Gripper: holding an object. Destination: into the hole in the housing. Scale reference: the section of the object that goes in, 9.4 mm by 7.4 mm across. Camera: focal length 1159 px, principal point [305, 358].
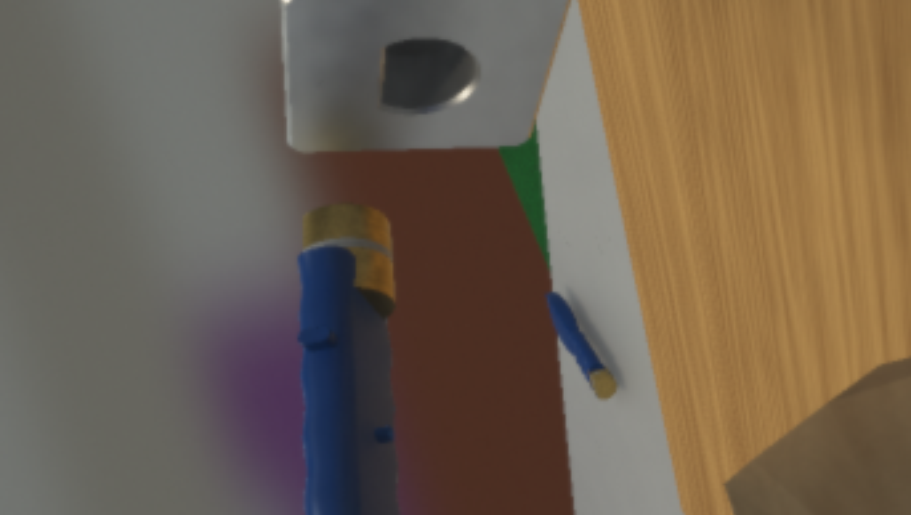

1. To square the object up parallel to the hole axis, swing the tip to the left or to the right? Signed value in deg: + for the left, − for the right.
0.0
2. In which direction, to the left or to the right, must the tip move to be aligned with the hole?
right
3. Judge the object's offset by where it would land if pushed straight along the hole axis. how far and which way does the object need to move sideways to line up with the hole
7.5 mm right
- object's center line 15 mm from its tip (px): [348, 367]
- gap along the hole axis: 2.2 mm
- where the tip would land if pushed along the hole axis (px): [341, 207]
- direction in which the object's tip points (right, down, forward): [-0.03, -0.92, 0.39]
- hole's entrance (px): [417, 78]
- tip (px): [342, 226]
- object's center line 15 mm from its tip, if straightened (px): [348, 367]
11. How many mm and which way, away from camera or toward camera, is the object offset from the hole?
20.2 mm away from the camera.
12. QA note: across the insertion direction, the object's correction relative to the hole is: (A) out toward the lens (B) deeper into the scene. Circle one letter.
A
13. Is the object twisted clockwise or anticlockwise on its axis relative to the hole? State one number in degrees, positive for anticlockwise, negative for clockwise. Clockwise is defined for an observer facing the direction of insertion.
21.6
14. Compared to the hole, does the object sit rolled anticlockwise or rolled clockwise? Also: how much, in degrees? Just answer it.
21.6 degrees anticlockwise
